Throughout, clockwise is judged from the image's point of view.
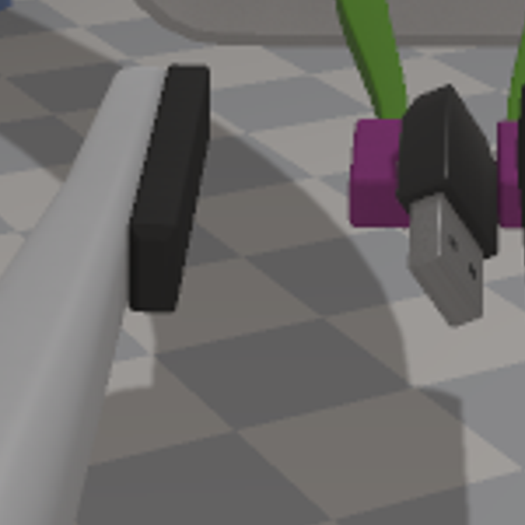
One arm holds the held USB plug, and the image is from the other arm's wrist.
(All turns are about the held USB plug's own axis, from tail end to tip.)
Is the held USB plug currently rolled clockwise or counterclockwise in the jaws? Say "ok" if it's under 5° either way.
Counterclockwise

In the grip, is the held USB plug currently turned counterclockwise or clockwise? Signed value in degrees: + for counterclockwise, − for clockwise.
27
